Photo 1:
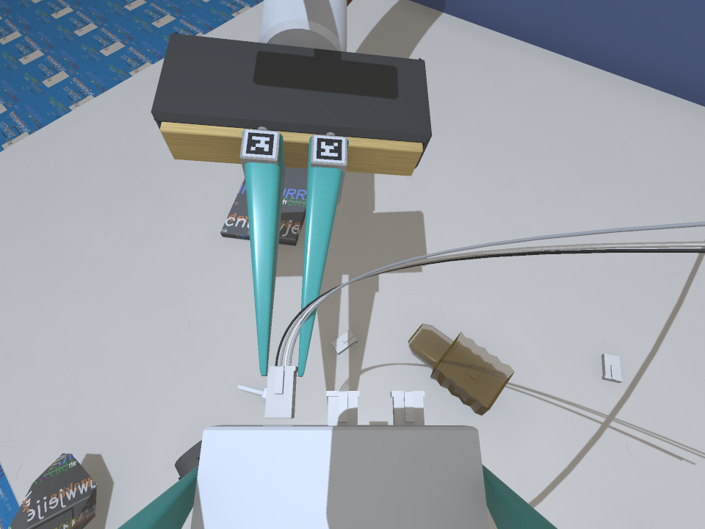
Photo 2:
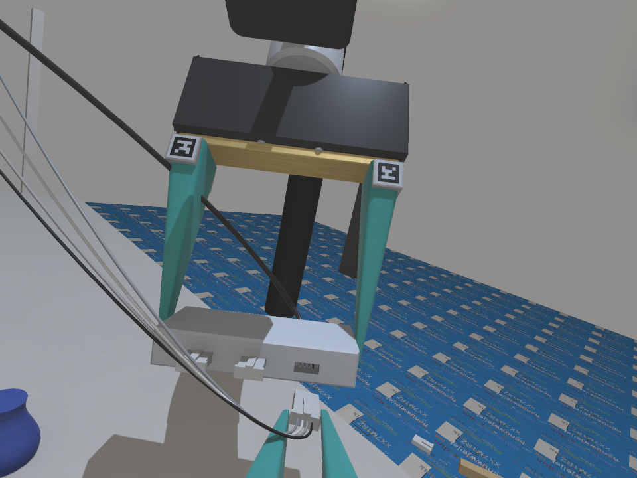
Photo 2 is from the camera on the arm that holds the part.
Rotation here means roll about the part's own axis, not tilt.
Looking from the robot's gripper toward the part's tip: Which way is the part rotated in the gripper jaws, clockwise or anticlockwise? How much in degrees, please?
15° clockwise
